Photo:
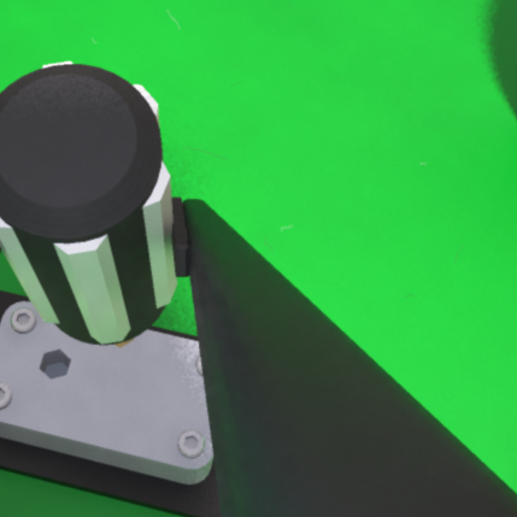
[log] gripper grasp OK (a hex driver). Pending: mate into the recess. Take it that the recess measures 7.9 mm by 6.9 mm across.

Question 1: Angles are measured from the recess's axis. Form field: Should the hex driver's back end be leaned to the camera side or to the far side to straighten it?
The back end should be leaned 9° to the far side.

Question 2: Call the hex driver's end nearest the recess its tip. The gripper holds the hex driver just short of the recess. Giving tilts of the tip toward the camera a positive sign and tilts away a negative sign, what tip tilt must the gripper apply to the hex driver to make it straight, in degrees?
+9°

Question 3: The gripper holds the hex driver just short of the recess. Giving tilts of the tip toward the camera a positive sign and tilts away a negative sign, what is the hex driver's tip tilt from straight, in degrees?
-9°

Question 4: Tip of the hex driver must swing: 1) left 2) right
1

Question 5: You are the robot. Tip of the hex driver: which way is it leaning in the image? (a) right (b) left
a

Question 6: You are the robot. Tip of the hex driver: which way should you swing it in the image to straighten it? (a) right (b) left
b

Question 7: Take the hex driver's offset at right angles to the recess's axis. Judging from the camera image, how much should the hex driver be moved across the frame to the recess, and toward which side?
15.4 mm toward the left

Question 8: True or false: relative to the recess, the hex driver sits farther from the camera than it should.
False

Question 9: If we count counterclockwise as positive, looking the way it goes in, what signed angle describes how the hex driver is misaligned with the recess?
15°
